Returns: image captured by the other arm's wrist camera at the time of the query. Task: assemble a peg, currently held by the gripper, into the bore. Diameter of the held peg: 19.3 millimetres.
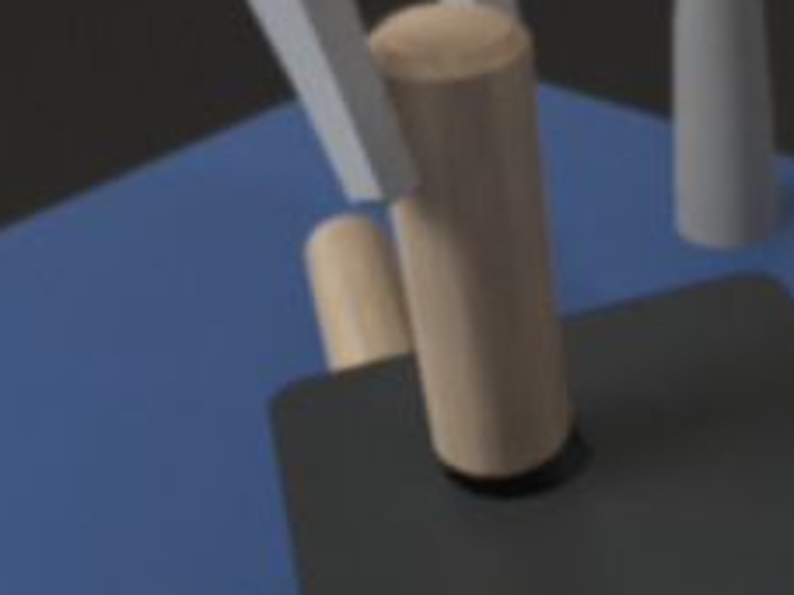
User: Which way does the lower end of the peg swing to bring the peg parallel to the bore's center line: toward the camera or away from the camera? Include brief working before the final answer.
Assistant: If it were straight, the peg would be seen about 52° from end-on
It's seen about 50° from end-on
Its rear end leans 52 - 50 = 2° toward the camera, so its lower end points away from the camera
Answer: toward
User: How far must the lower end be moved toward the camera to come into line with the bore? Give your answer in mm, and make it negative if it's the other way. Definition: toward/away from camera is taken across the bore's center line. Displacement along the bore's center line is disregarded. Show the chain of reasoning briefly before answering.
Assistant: Lower end at (503, 440), bore at (518, 447)
Gap along the axis ≈ 4.0 mm
Pushed straight in, it lands at (507, 461)
Its miss has a component of 11.4 px toward the camera
Scale that way ≈ 4.29 px/mm
Offset = 11.4 / 4.29 = 2.7 mm
Answer: -2.7
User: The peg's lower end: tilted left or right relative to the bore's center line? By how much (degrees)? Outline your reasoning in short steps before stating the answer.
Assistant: Lower end at (503, 440)
50 mm back along its center line: (458, 127)
If it were straight, that would be at (447, 123)
The difference has a component of 9.9 px right
At about 8.34 px/mm, that's 9.9 / 8.34 = 1.2 mm
Its rear end leans asin(1.2 / 50) = 1° that way, so its lower end points left
Answer: left, 1°
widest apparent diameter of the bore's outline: 134 px
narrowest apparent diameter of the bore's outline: 83 px
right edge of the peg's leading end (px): (555, 431)
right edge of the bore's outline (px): (584, 435)
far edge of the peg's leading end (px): (498, 407)
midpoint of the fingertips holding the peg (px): (453, 150)
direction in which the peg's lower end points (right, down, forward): [0.01, 0.80, 0.60]
